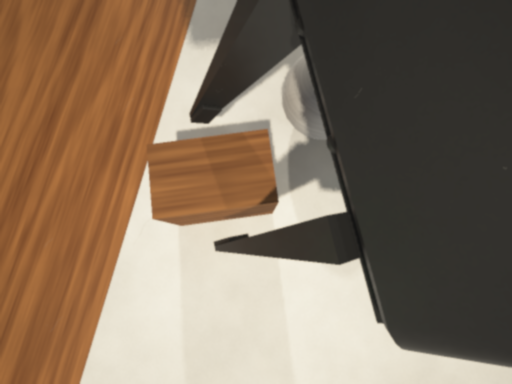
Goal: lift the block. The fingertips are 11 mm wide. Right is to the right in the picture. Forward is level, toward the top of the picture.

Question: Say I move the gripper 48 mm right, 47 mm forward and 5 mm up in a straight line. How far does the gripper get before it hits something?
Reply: About 24 mm
